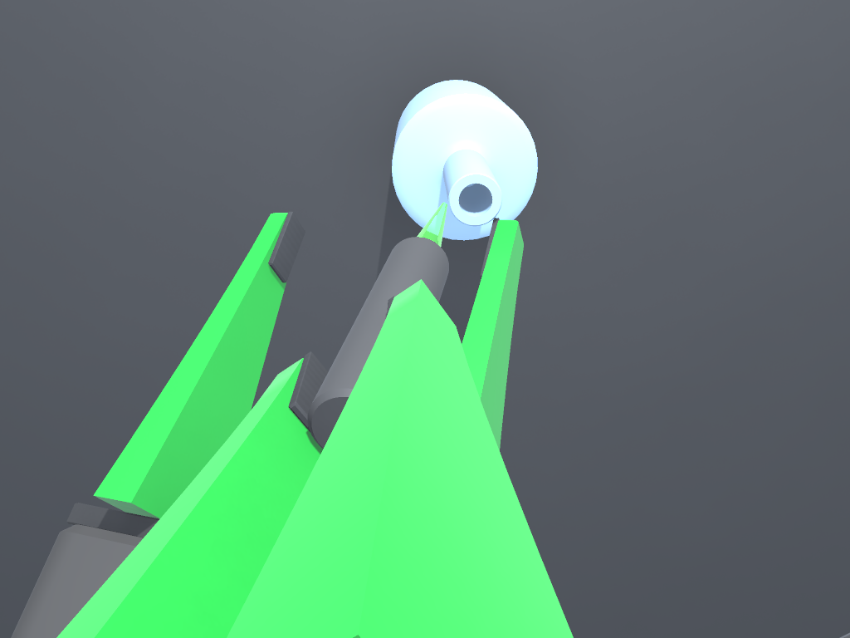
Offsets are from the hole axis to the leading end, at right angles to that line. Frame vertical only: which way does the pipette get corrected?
Toward the top

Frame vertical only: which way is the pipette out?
Toward the bottom

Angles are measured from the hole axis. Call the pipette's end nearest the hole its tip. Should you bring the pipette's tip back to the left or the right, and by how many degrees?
The left, 10°

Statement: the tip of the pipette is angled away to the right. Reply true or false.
true

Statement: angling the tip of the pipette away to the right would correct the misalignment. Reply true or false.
false

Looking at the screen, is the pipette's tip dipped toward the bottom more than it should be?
No

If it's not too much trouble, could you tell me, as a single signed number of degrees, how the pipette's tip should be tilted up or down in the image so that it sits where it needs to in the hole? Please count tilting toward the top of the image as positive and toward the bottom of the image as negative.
-6°

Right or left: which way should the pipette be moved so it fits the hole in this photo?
right
